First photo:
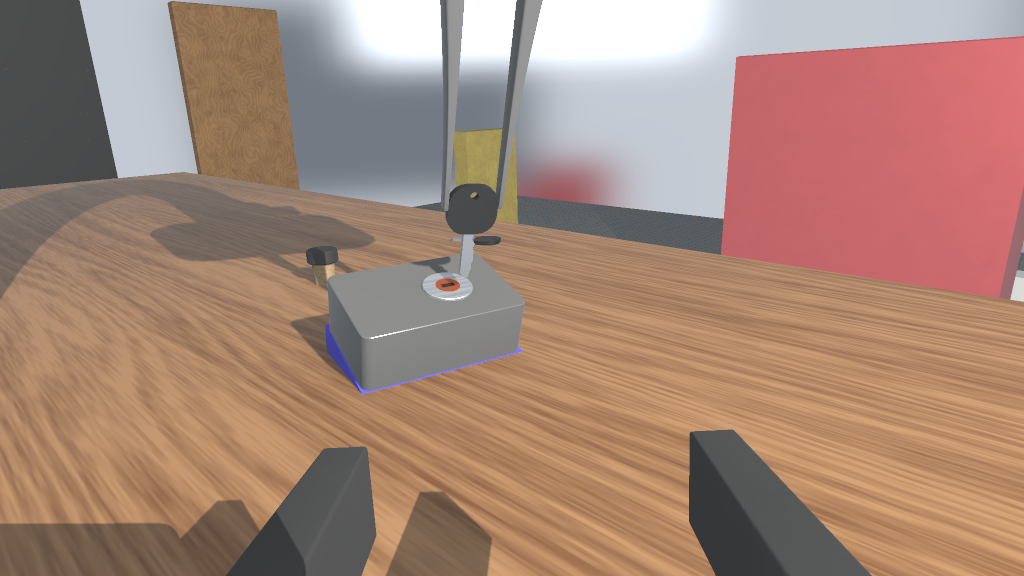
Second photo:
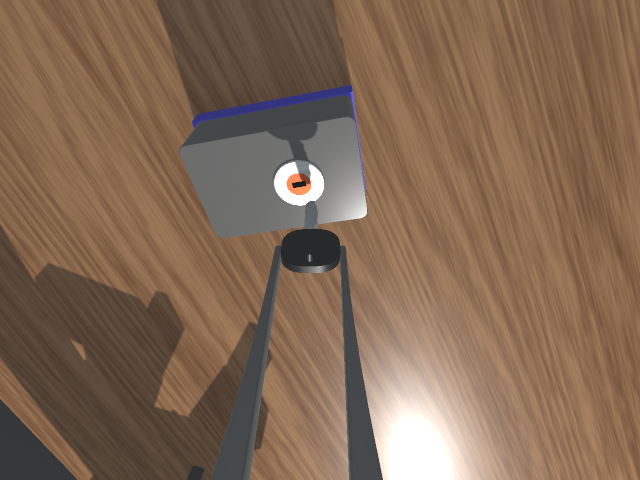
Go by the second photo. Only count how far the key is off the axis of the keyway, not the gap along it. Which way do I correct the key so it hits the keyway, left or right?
left
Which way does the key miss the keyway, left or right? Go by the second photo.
right
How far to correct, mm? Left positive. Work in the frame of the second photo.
7.0 mm
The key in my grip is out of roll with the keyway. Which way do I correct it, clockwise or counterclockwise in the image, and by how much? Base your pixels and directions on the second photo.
Counterclockwise, by 10°.
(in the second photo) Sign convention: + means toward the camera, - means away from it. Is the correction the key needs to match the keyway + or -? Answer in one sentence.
The correction is +.
